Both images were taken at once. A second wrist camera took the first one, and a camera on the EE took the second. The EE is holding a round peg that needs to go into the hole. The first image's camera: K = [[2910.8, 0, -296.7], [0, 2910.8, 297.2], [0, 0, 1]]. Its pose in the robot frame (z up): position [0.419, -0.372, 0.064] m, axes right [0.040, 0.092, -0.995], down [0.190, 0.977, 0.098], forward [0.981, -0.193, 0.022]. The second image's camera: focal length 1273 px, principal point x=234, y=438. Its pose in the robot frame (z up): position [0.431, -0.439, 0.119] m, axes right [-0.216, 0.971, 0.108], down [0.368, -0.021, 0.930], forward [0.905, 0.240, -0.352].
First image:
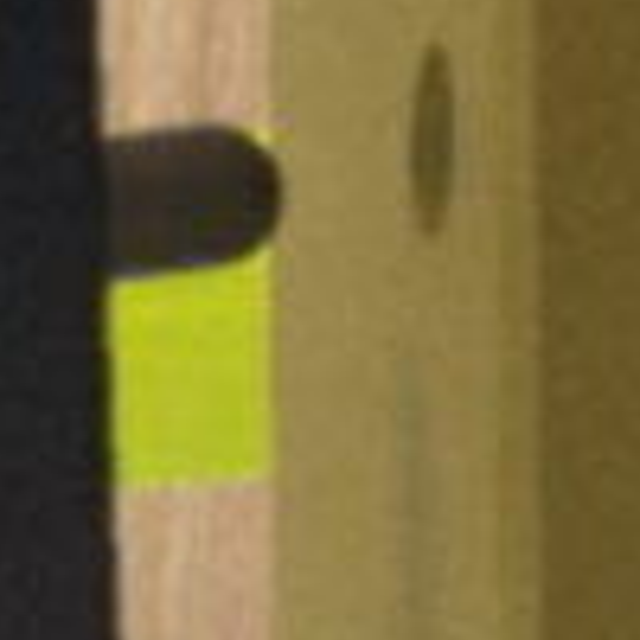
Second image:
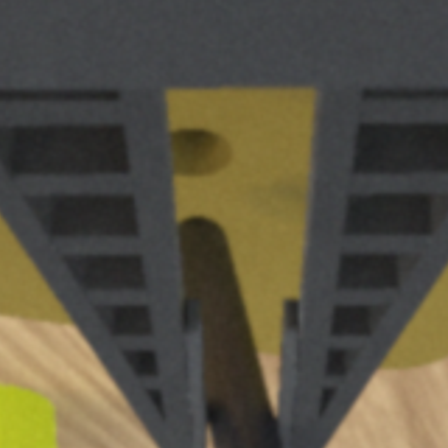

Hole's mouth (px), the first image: x=431, y=143
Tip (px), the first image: x=279, y=187
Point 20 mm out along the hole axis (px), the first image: x=32, y=138
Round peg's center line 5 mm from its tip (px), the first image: x=187, y=199
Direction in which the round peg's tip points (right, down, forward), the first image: [0.98, -0.13, 0.16]
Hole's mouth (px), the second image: x=192, y=153
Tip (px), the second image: x=192, y=223
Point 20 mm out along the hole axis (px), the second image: x=190, y=294
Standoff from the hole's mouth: 0.0067 m
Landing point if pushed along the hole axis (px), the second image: x=192, y=178
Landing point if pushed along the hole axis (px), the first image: x=410, y=189
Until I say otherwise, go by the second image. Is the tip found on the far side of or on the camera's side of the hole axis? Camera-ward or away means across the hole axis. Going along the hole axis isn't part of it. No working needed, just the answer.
Far side
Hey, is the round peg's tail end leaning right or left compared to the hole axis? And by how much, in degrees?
12° right
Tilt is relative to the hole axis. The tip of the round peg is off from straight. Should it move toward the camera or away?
toward
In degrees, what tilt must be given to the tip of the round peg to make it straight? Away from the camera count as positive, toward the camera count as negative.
-8°
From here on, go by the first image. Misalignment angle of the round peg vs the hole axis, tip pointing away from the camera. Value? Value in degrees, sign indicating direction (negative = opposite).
12
